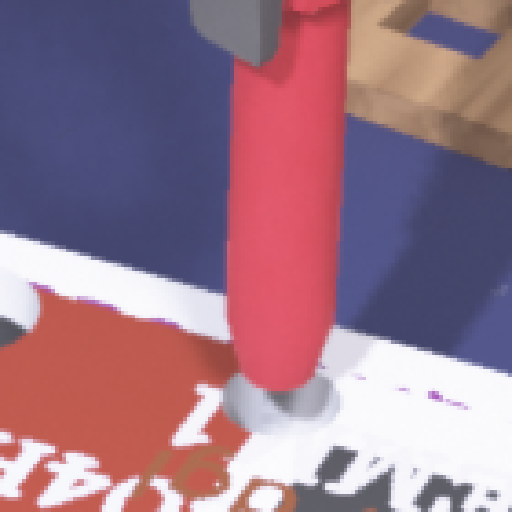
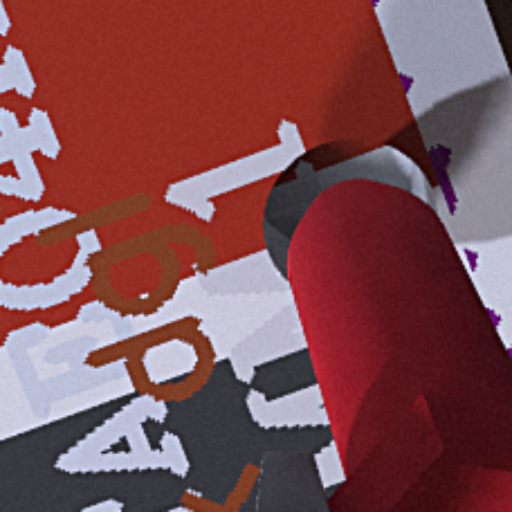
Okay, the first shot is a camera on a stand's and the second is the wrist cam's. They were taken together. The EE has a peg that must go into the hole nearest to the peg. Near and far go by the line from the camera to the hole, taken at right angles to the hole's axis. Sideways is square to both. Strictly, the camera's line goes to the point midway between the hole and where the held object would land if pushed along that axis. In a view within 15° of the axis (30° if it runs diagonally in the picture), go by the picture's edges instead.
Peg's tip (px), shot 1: [277, 368]
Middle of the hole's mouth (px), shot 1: [281, 400]
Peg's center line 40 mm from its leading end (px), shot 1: [290, 69]
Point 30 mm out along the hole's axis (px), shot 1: [290, 180]
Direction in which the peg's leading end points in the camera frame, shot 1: [-0.05, 0.83, 0.56]
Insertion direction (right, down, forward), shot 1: [-0.05, 0.83, 0.56]
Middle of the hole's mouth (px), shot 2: [350, 222]
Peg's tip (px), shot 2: [357, 230]
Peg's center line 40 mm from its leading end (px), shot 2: [441, 445]
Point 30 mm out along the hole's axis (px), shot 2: [406, 368]
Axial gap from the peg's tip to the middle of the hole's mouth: 4.0 mm
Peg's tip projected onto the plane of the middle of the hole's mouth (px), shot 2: [350, 213]
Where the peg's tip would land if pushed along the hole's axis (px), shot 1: [276, 397]
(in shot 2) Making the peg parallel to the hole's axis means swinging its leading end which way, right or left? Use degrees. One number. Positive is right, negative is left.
0
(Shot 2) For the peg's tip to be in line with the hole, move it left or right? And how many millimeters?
Left, 0.3 mm
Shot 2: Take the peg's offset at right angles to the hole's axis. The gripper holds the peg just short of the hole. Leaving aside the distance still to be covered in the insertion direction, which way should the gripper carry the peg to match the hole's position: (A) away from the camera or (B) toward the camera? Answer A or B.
A
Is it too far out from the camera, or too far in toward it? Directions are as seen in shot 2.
Too far in toward the camera, 0.7 mm.
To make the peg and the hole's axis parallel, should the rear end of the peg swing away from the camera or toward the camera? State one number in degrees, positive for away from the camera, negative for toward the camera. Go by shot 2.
0
